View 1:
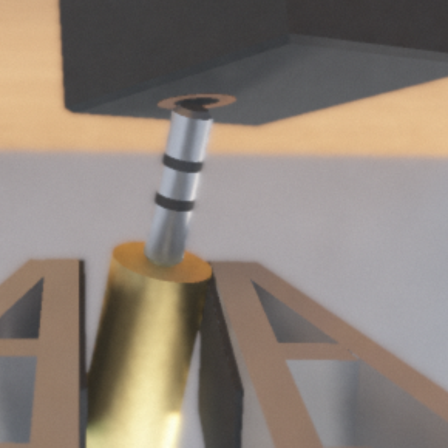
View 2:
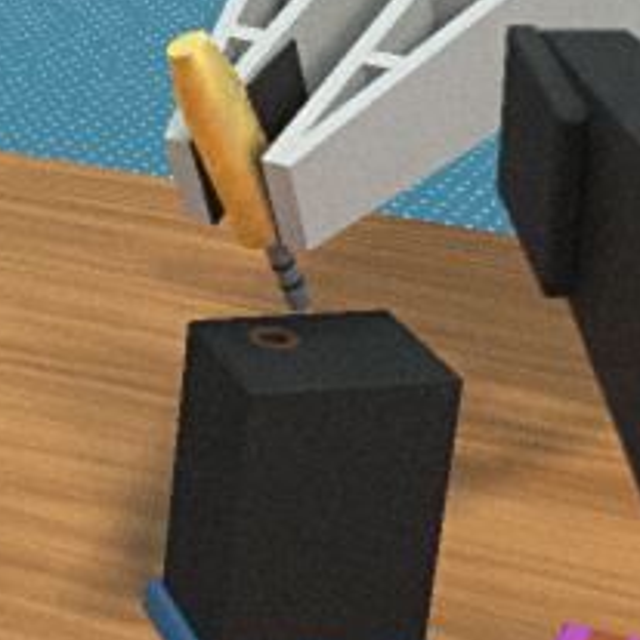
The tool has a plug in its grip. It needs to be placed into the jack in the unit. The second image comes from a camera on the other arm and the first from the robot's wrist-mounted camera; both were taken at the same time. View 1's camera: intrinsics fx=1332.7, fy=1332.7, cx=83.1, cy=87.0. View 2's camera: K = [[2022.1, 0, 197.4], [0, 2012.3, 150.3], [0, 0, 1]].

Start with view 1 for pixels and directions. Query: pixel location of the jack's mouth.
(196,101)

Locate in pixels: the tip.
(194,107)

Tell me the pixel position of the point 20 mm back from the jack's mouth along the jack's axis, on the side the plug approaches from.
(212,326)

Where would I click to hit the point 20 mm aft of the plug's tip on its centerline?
(148,324)

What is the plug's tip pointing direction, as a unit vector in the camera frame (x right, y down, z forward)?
[0.18, -0.95, -0.25]

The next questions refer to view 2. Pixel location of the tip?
(302,306)

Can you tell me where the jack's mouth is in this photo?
(273,338)

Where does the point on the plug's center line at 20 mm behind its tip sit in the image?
(253,194)

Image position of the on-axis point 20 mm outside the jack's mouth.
(289,200)

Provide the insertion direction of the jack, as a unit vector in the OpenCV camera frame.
[-0.09, 0.95, 0.31]

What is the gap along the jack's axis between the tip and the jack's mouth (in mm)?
2.1 mm

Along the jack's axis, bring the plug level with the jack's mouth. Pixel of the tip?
(300,320)

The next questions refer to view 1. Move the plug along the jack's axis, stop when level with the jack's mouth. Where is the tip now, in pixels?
(192,83)

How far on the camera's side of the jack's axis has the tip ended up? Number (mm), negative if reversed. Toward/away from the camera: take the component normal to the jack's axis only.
8.3

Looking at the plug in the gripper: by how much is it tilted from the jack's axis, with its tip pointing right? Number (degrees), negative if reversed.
15

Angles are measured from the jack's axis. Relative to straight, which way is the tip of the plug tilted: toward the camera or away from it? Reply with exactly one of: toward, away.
toward

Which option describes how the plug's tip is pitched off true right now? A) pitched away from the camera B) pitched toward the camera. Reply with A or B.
B

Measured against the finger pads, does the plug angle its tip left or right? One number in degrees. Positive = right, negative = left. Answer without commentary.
9
